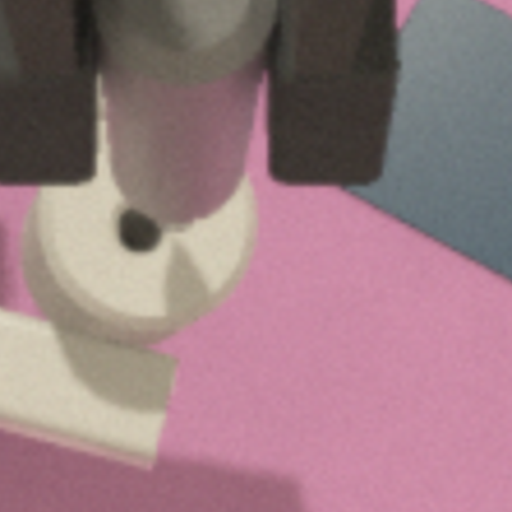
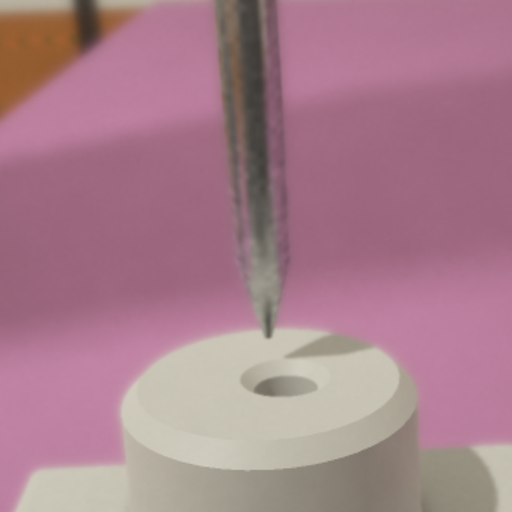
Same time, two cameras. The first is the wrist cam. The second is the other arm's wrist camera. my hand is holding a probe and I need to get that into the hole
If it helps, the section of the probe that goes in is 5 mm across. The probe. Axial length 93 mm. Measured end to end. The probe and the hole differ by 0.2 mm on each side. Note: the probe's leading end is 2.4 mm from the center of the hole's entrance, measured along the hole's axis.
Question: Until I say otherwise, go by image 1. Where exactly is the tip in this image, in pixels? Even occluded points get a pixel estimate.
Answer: [174, 222]
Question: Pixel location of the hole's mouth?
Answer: [141, 228]
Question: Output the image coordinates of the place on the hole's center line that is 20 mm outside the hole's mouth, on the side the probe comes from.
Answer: [166, 201]
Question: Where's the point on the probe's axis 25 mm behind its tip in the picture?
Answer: [176, 178]
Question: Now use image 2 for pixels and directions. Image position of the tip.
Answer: [268, 336]
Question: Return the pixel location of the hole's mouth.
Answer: [285, 376]
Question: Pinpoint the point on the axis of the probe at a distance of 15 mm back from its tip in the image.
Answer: [257, 175]
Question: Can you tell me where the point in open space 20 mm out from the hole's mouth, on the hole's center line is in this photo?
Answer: [270, 143]
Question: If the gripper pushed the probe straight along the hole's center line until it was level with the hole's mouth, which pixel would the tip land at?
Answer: [270, 362]
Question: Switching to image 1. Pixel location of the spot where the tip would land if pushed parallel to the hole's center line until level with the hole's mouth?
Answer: [171, 225]
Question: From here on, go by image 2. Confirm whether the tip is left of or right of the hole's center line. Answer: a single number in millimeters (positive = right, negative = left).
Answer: -1.2
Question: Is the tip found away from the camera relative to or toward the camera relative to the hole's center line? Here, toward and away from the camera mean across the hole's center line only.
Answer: away
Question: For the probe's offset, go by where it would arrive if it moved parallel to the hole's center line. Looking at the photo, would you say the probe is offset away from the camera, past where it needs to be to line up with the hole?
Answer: Yes
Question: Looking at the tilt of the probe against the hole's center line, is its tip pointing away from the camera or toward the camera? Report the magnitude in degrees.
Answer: away, 8.1 degrees
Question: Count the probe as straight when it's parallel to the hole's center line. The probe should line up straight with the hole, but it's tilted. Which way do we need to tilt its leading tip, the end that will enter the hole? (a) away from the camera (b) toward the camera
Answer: b
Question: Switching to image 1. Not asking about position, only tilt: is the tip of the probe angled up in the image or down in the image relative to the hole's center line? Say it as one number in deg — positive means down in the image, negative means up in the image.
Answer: 2.1
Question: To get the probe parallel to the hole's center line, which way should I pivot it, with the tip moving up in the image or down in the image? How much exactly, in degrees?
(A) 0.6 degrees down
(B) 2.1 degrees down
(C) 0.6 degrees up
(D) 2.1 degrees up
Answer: D
